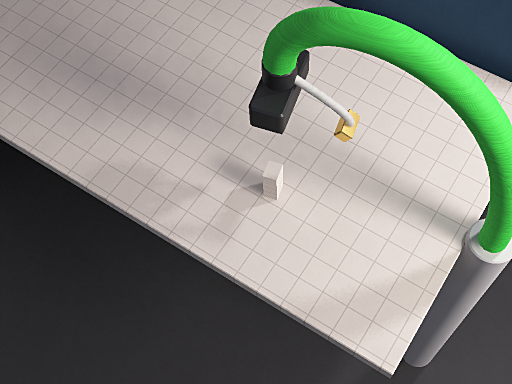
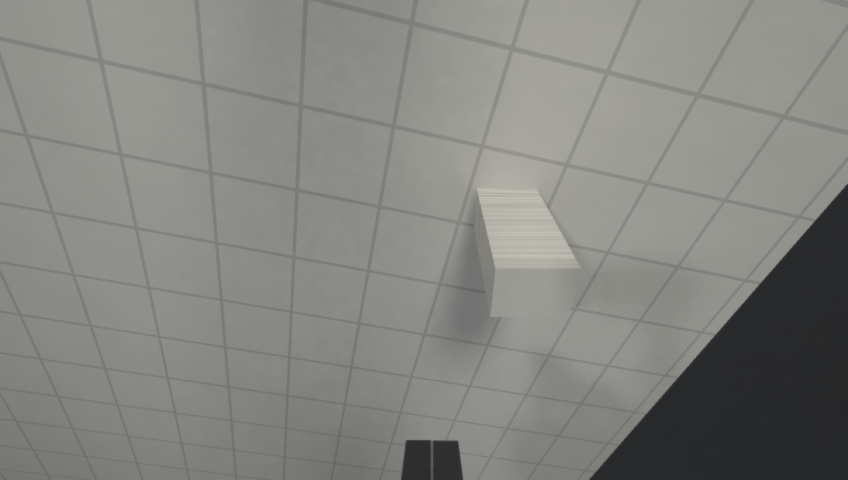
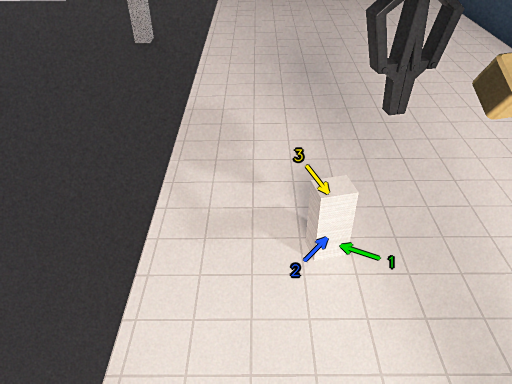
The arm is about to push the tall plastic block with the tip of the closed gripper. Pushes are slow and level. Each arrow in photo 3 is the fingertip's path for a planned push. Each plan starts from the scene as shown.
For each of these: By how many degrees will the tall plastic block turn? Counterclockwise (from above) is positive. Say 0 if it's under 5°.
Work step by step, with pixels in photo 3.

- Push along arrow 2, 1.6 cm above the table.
Center of mass: [329, 219]
Path: [305, 259] to [325, 238]
The line of the push goes through the center of mass.
That leaves almost no lever to turn it.
Answer: 0

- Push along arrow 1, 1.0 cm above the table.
Center of mass: [329, 219]
Path: [378, 258] to [342, 246]
The line of the push goes through the center of mass.
That leaves almost no lever to turn it.
Answer: 0
